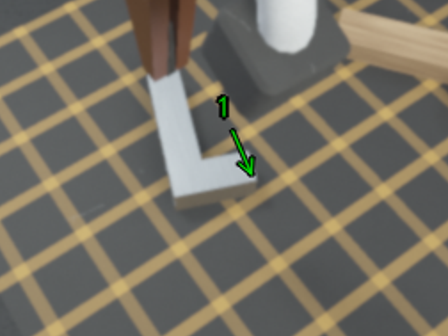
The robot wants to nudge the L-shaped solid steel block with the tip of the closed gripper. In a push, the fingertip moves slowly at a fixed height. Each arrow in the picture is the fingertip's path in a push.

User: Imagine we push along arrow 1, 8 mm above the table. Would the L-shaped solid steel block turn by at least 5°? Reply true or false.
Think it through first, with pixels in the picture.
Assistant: The push goes from (232, 130) to (251, 173).
In the picture, it goes mostly down.
The center of mass is at (189, 146).
The push's line passes right of the center of mass.
Pushing down, right of the center of mass, turns it clockwise.
Answer: true
